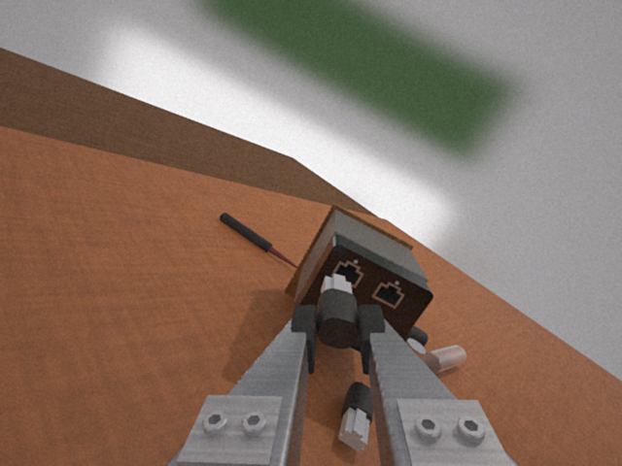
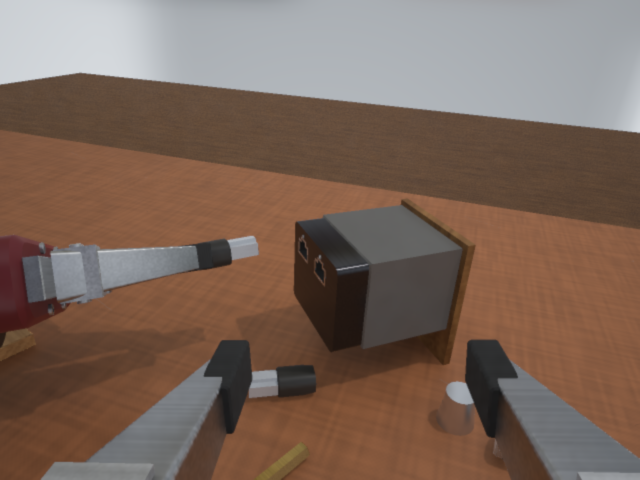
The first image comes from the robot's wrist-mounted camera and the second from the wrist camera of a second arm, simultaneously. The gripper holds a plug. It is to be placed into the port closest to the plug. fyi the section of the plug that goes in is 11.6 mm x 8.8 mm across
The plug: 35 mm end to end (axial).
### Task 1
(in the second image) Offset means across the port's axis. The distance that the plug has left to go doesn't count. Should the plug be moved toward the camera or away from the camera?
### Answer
toward the camera
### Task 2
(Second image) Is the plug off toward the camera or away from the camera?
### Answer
away from the camera
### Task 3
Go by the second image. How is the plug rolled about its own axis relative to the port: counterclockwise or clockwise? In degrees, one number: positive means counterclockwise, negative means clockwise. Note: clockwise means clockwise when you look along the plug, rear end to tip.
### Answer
12
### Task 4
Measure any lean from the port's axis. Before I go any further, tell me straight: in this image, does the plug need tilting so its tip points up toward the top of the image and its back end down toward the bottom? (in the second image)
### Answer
No
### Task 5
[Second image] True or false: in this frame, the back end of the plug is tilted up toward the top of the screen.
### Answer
False
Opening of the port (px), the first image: [347, 274]
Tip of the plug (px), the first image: [335, 285]
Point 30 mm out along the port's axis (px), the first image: [350, 303]
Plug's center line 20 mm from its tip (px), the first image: [337, 310]
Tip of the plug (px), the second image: [255, 246]
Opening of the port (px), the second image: [303, 250]
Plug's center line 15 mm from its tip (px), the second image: [228, 251]
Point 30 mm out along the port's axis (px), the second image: [250, 258]
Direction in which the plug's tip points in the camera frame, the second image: [0.91, -0.18, 0.37]
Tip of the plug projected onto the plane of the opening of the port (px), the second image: [298, 240]
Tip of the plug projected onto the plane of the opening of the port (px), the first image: [335, 264]
